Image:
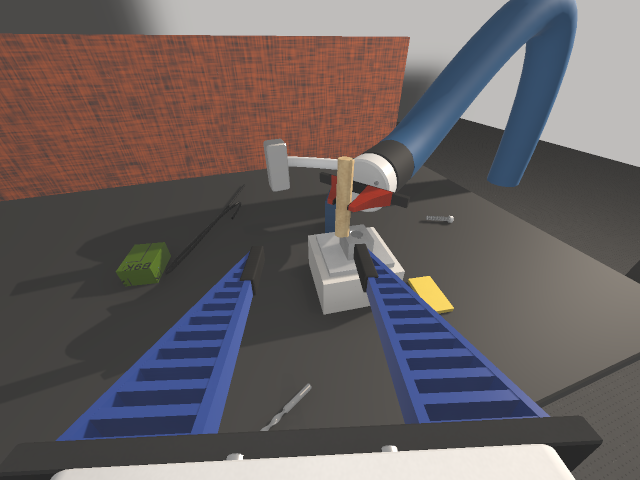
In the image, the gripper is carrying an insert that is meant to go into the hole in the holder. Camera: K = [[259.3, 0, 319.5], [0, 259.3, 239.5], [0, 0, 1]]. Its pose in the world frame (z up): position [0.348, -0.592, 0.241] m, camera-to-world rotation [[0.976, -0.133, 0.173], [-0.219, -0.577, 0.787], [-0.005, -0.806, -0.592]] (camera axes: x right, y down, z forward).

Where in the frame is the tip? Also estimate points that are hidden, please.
(340, 234)
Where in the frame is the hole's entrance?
(356, 233)
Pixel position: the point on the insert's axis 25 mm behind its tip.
(342, 214)
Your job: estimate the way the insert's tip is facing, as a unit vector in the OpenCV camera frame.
[-0.01, 0.85, 0.52]
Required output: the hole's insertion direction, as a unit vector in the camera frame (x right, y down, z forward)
[0.00, 0.81, 0.59]
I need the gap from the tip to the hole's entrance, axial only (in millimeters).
2.1
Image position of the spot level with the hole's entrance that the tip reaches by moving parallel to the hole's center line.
(340, 236)
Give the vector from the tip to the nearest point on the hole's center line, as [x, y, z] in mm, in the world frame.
[19.2, 0.4, 0.0]
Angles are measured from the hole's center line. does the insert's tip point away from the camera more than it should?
no
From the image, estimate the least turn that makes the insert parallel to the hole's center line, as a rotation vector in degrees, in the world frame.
[4, -2, 0]
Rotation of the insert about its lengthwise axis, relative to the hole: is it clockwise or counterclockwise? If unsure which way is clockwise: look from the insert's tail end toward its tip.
Counterclockwise
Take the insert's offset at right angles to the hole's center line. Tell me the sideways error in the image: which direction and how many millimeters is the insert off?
Left, 17.9 mm
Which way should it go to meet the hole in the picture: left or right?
Right
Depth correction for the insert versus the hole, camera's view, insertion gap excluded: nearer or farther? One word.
farther
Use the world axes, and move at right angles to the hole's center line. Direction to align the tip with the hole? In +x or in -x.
+x
